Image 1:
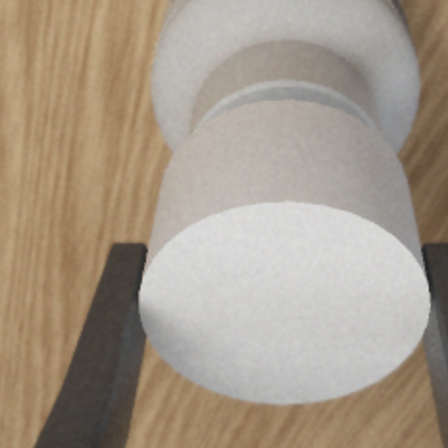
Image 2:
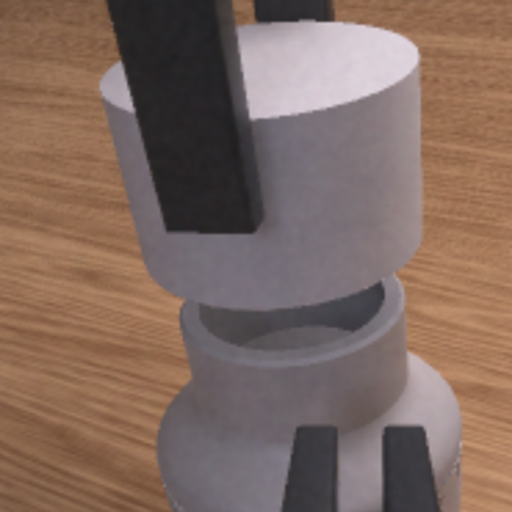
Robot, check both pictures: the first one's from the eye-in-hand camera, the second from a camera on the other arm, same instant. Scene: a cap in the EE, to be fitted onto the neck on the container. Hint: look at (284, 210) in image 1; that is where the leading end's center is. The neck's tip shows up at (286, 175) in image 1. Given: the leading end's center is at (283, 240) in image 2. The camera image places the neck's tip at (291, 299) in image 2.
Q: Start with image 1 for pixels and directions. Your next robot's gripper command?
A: It's lined up and straight, so push it straight on.
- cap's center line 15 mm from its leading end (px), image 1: (284, 267)
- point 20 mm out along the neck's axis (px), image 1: (286, 244)
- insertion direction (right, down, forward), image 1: [0.00, -0.71, 0.70]
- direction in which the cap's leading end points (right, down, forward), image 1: [0.00, -0.71, 0.70]
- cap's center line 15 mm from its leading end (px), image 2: (270, 145)
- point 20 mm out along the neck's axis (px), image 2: (275, 182)
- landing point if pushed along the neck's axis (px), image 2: (291, 297)
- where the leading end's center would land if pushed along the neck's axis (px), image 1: (284, 175)
